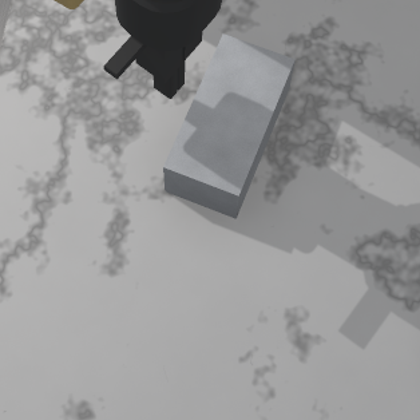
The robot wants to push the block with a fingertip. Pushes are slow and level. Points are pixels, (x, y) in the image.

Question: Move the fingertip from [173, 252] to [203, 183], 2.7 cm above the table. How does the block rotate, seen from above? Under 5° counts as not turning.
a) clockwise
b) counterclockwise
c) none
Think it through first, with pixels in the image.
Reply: In the image, it goes mostly up.
The center of mass is at [229, 125].
The push's line passes through the center of mass.
Pushing up, through the center of mass, slides it with almost no turn.
Answer: c
